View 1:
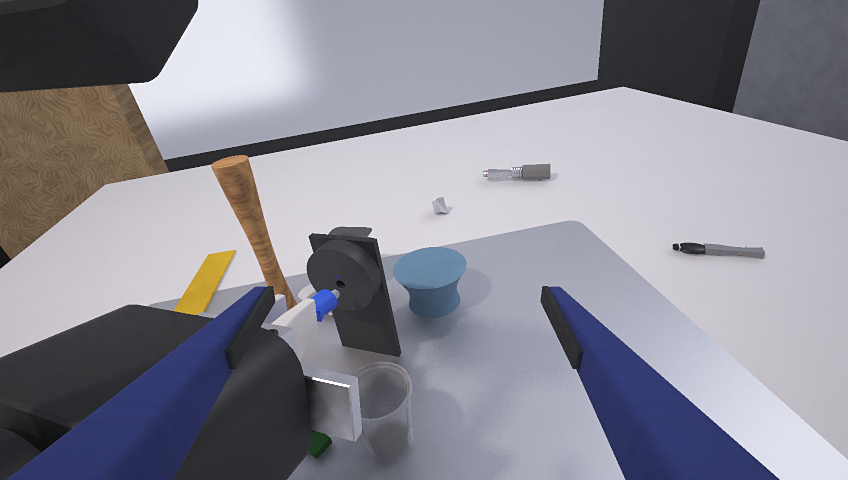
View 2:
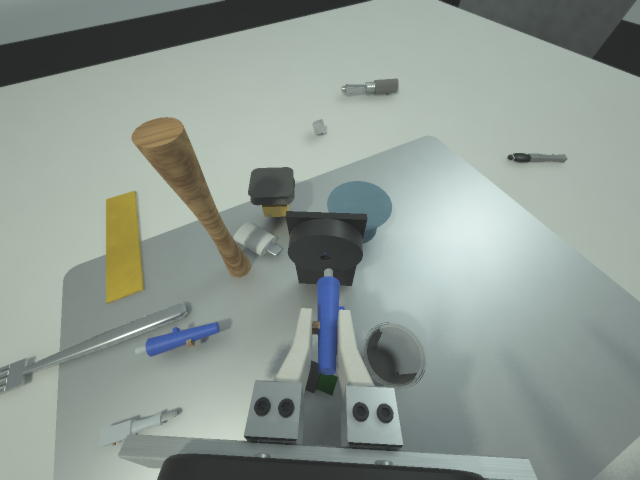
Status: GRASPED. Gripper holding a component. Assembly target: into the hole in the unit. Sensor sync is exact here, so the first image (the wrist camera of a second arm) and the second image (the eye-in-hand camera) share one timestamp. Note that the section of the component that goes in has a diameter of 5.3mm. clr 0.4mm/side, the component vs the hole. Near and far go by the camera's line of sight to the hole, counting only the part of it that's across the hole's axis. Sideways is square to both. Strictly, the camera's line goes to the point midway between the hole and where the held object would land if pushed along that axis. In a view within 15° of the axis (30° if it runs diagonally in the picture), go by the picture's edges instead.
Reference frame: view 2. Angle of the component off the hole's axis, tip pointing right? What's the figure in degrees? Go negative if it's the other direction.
-1.1

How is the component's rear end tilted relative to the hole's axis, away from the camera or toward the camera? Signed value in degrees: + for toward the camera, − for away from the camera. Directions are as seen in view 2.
+15.2
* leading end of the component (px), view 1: (336, 293)
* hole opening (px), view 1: (340, 284)
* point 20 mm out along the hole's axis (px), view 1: (322, 305)
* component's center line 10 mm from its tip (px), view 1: (326, 300)
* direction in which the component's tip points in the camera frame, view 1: [0.35, -0.28, 0.89]
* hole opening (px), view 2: (325, 258)
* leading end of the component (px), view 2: (328, 271)
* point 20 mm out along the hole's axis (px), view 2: (323, 288)
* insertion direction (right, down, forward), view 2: [0.06, -0.84, 0.54]
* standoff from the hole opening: 9.1 mm
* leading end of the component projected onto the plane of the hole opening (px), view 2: (329, 257)
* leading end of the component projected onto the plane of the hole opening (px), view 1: (343, 284)
